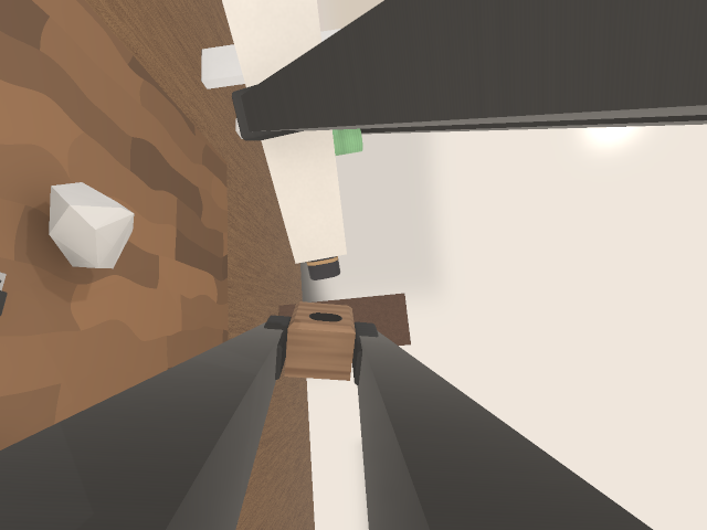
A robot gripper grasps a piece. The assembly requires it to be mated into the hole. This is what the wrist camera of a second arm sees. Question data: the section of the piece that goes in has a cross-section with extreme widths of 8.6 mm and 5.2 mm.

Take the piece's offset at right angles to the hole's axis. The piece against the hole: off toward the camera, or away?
toward the camera

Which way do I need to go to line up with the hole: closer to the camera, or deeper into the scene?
Deeper into the scene.

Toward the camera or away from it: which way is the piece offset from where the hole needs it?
Toward

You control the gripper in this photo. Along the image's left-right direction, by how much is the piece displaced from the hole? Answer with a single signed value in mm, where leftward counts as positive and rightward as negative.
+1 mm

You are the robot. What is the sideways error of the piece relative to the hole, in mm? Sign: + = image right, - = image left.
-1 mm

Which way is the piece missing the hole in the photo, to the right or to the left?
It's missing it to the left.

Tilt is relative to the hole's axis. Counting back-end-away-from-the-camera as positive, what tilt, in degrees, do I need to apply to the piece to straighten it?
3 degrees

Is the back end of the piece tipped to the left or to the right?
left
